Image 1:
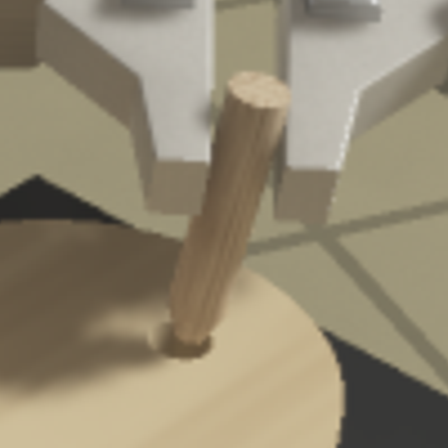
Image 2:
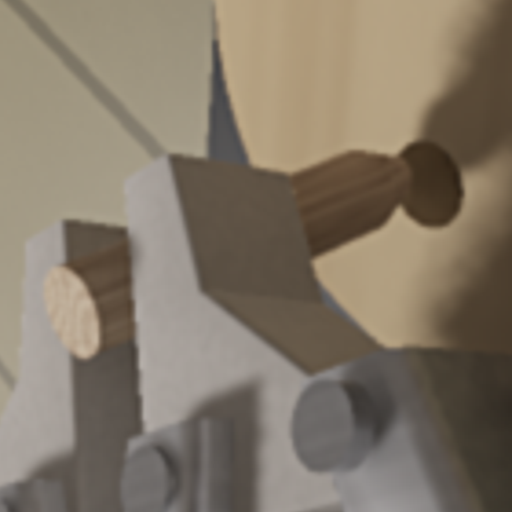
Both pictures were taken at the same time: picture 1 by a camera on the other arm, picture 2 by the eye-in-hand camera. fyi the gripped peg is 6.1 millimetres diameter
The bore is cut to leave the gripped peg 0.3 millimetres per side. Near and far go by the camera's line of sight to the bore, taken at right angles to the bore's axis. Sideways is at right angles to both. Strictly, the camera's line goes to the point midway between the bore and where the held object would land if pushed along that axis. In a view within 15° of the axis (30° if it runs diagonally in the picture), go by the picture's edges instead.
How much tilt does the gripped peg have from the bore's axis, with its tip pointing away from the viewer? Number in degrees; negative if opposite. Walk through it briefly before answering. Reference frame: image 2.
If it were straight, the gripped peg would be seen about 41° from end-on
It's seen about 49° from end-on
Its rear end leans 49 - 41 = 8° away from the viewer, so its tip points toward the viewer
So: -8
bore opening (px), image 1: [181, 340]
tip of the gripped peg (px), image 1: [188, 334]
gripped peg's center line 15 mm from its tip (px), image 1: [224, 212]
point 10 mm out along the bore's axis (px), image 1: [190, 258]
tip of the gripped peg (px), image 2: [398, 174]
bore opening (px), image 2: [427, 184]
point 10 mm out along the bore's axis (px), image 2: [341, 222]
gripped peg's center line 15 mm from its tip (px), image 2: [243, 241]
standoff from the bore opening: 1.9 mm
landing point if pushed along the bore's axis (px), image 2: [413, 168]
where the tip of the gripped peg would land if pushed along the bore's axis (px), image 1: [186, 349]
